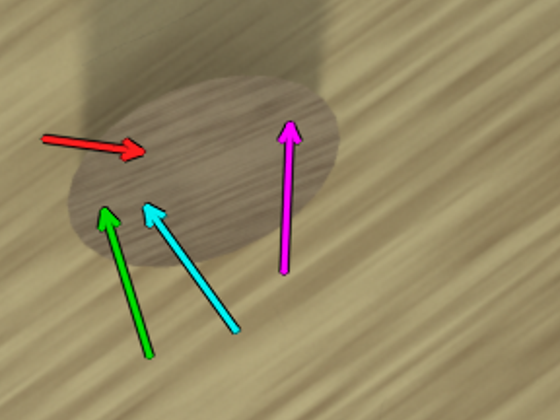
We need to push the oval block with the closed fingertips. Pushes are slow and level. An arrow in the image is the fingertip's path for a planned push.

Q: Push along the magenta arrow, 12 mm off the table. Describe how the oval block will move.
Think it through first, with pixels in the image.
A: The push goes from (284, 271) to (290, 125).
In the image, it goes mostly up.
The center of mass is at (200, 165).
The push's line passes right of the center of mass.
Pushing up, right of the center of mass, turns it counterclockwise.
Answer: It slides, and turns counterclockwise by about 35° (seen from above).
